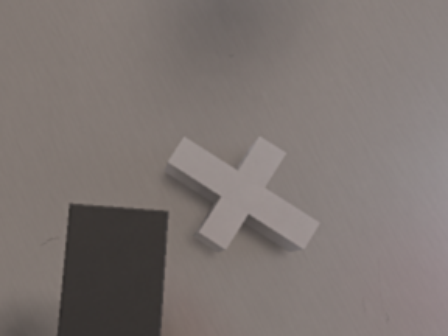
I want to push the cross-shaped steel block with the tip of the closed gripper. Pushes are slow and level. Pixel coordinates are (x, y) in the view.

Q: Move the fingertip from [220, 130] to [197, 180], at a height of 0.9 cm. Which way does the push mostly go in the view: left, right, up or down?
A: down

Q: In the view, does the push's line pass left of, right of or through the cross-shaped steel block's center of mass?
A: Left of it

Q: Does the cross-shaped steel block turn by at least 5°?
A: Yes
